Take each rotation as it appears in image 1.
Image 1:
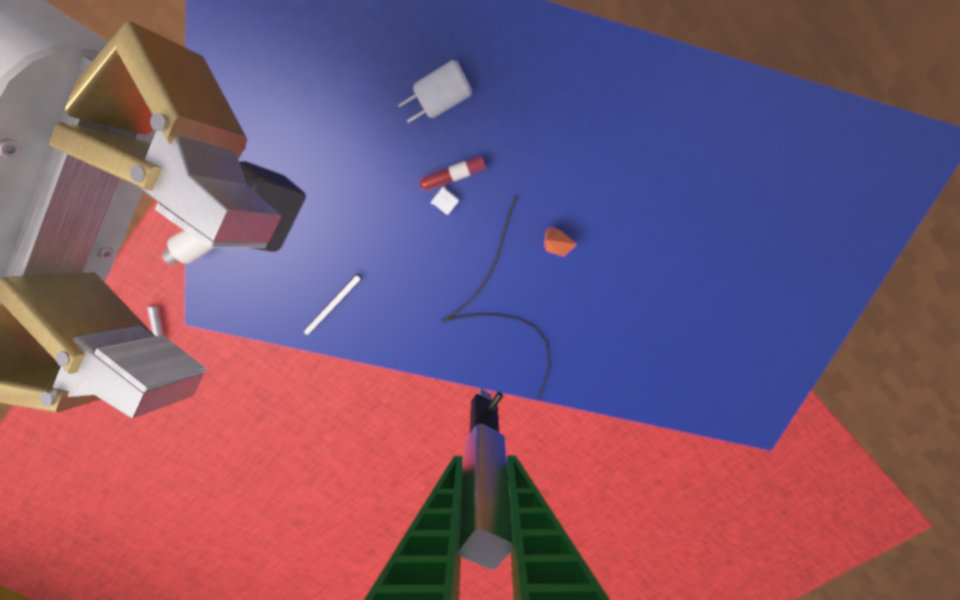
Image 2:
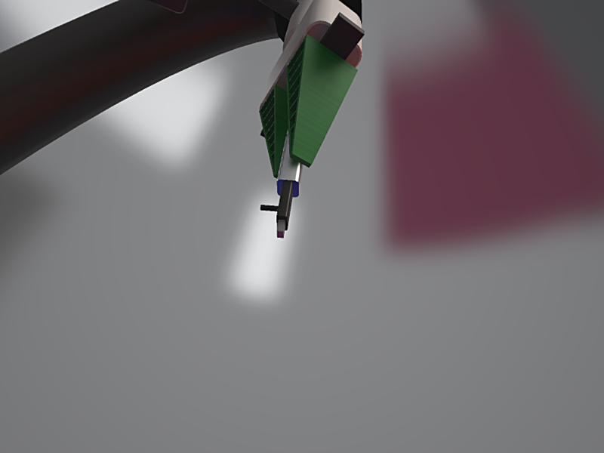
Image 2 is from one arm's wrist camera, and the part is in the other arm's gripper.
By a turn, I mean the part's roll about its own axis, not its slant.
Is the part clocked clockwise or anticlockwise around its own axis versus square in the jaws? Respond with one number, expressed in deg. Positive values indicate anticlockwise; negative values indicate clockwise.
-31.3
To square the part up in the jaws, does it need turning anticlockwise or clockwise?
anticlockwise
